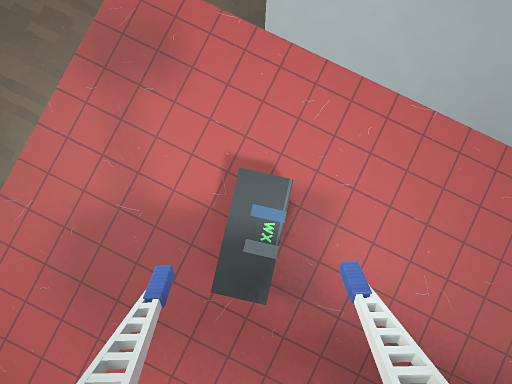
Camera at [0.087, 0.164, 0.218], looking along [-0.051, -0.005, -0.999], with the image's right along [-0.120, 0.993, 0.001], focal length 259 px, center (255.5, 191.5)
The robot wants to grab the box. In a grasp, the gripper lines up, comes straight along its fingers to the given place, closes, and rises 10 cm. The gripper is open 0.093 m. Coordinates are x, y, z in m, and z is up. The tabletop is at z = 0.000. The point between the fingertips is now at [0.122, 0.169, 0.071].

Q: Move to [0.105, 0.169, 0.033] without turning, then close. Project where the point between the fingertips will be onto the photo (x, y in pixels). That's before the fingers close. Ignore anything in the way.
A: [259, 231]

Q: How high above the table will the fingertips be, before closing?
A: 0.033 m

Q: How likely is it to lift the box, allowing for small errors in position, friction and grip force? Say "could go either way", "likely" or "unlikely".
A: could go either way
